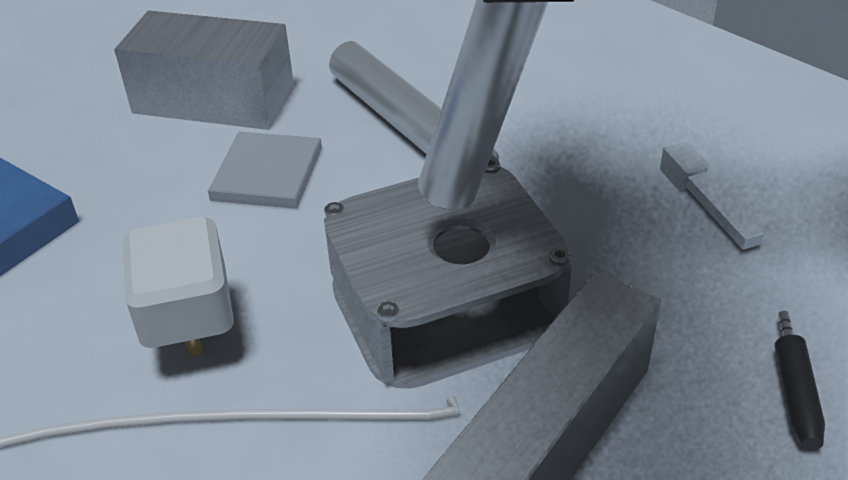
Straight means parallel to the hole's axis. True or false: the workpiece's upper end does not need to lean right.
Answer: true

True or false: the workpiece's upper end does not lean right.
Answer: false

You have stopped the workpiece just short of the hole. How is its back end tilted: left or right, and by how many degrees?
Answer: Right, 16°

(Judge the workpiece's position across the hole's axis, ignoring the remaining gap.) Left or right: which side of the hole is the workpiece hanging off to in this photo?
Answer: left

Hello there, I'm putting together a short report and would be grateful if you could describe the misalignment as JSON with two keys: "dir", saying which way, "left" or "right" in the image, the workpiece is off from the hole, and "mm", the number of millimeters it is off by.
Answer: {"dir": "left", "mm": 5.1}

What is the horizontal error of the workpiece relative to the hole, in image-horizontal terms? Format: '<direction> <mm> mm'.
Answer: left 5.1 mm
